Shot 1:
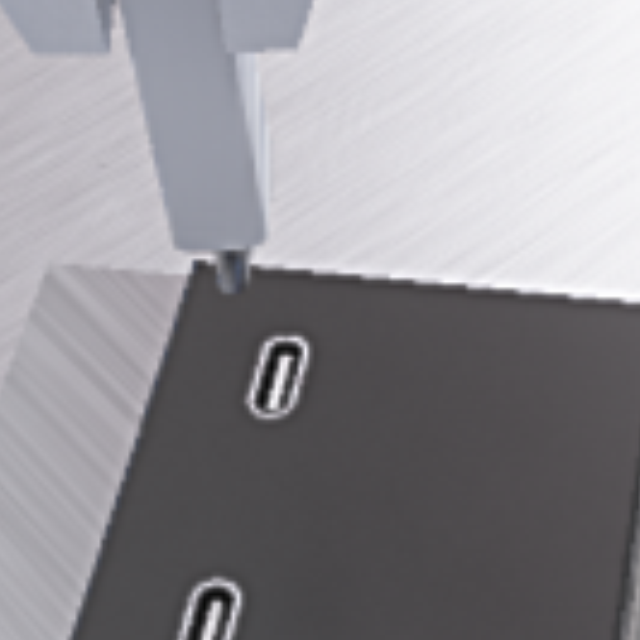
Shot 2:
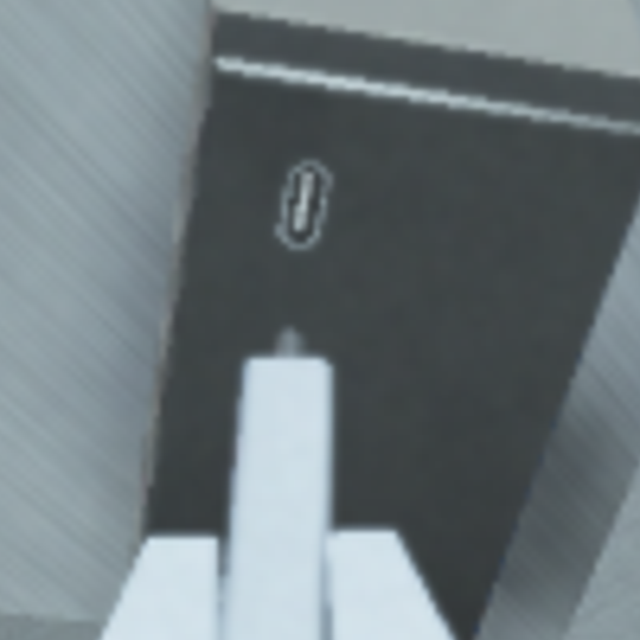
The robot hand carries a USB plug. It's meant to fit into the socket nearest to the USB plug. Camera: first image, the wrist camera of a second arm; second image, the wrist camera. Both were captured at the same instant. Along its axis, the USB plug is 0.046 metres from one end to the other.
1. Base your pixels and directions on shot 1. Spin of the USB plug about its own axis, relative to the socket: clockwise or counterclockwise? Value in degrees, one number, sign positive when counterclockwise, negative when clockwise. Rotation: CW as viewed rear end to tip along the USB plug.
10
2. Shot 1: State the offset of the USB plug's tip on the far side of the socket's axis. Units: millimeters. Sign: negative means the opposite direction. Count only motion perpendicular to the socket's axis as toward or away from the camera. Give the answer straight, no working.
-4.5
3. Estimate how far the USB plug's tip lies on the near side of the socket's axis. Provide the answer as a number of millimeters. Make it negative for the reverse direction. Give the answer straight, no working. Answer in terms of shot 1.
4.5
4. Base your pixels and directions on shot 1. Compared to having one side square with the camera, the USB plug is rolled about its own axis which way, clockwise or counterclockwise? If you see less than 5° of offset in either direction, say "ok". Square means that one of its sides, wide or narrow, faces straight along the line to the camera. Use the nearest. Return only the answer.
clockwise
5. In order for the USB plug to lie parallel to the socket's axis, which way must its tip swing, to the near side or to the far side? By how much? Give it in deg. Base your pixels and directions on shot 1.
far side, 2°
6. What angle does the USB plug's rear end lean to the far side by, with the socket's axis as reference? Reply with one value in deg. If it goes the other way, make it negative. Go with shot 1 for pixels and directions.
2
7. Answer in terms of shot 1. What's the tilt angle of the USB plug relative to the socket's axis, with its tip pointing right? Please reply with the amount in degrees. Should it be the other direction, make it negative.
3
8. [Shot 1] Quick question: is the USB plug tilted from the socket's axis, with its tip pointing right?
yes
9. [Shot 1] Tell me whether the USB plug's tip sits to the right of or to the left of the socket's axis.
left
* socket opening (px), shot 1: (278, 376)
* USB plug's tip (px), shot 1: (236, 261)
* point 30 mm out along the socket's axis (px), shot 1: (248, 136)
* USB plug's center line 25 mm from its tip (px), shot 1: (190, 32)
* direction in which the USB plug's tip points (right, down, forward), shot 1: [0.00, 0.71, 0.71]
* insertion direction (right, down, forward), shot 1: [-0.05, 0.69, 0.72]
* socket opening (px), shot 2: (303, 205)
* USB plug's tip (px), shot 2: (291, 364)
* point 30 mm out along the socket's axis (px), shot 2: (310, 390)
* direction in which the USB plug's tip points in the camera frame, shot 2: [0.02, -0.70, 0.72]
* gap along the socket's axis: 20.2 mm
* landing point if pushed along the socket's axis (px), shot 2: (288, 245)
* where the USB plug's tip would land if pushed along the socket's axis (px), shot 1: (258, 416)
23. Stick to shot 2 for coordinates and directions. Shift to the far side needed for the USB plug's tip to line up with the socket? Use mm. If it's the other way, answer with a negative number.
-4.7
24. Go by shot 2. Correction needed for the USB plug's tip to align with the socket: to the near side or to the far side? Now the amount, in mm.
near side, 4.7 mm
